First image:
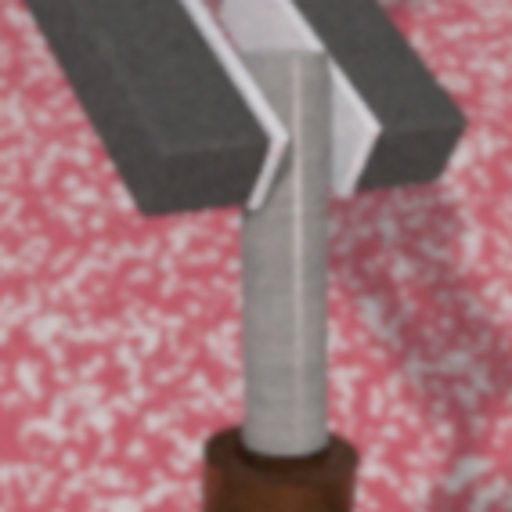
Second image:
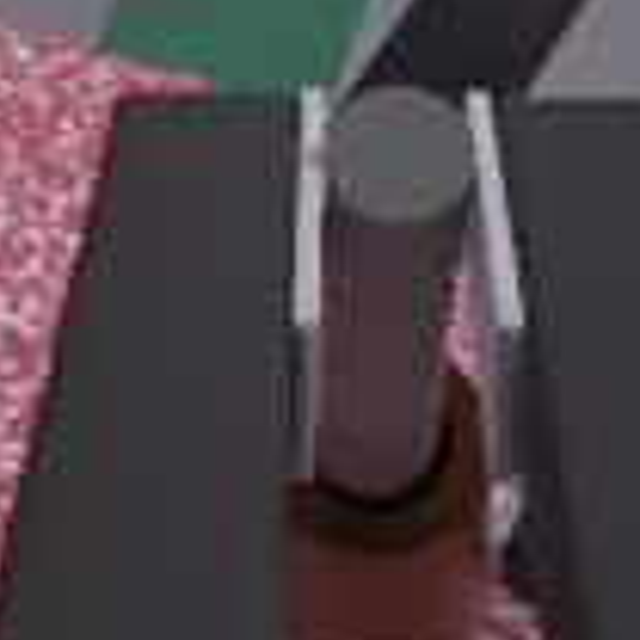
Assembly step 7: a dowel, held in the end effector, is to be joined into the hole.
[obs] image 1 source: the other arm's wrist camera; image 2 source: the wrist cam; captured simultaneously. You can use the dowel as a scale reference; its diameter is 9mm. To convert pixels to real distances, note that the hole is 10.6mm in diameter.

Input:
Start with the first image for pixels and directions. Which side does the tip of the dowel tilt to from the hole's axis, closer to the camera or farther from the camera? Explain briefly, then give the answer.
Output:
If it were straight, the dowel would be seen about 66° from end-on
It's seen about 69° from end-on
Its back end leans 69 - 66 = 3° farther from the camera, so its tip points closer to the camera
Final answer: closer
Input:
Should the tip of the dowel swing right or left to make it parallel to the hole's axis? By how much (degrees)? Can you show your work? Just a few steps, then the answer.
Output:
Tip at (286, 438)
30 mm back along its center line: (283, 154)
If it were straight, that would be at (305, 157)
The difference has a component of 22.0 px left
At about 10.19 px/mm, that's 22.0 / 10.19 = 2.2 mm
Its back end leans asin(2.2 / 30) = 4° that way, so its tip points right
Final answer: 4° left
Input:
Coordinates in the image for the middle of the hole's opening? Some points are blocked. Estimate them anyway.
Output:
(281, 452)
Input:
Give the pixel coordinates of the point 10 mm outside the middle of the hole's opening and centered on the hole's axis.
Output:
(287, 363)
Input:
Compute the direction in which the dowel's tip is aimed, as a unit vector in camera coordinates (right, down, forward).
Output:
[0.00, 0.95, 0.30]
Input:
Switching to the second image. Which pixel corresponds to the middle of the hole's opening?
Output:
(379, 444)
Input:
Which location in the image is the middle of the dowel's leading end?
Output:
(372, 434)
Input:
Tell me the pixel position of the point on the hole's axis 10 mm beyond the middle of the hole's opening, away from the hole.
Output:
(380, 376)
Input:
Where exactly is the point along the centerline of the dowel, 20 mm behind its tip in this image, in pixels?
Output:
(385, 308)
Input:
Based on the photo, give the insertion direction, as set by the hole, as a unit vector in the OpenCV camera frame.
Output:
[-0.05, 0.69, 0.72]
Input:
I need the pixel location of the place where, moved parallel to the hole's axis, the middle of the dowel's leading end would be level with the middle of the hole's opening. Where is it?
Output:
(372, 444)
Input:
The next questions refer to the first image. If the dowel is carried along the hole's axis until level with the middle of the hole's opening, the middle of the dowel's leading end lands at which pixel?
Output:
(285, 451)
